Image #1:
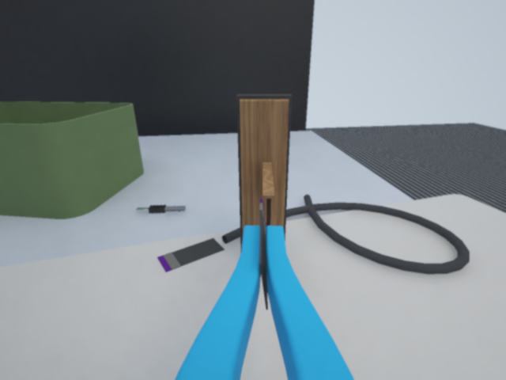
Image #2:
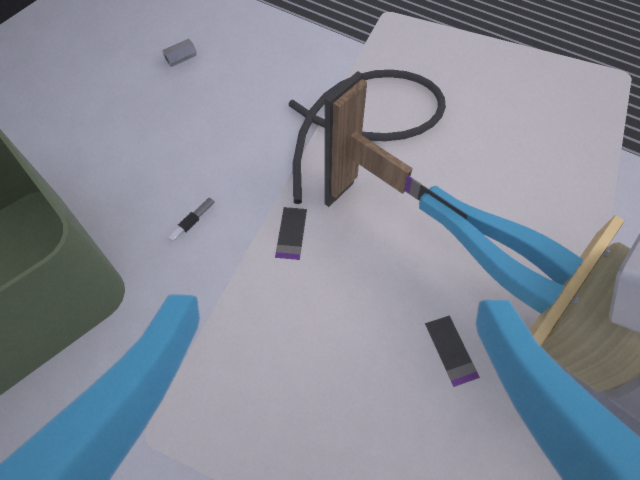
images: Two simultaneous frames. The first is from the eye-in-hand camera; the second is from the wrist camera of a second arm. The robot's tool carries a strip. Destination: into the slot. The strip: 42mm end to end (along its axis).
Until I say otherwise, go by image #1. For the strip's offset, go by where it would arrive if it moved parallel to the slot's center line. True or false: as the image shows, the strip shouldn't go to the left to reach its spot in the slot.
True
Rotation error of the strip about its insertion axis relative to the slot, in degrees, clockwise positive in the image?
-7
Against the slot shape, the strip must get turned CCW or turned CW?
CW
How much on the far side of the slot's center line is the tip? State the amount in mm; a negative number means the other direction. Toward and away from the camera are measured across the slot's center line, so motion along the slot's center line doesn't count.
-0.7
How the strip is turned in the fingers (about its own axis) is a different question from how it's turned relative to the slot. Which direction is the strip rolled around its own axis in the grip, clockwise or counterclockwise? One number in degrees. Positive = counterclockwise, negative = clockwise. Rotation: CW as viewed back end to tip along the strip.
7
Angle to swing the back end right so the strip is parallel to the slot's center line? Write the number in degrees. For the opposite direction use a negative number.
0
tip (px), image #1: x=263, y=217
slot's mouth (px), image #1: x=268, y=218
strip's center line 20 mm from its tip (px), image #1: x=263, y=244
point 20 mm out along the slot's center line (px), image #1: x=269, y=245
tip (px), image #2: x=405, y=183
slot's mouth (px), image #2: x=407, y=181
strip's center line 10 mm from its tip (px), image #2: x=419, y=192
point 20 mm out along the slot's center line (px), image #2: x=434, y=199
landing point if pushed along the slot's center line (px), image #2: x=405, y=182
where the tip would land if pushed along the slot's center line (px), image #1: x=263, y=216
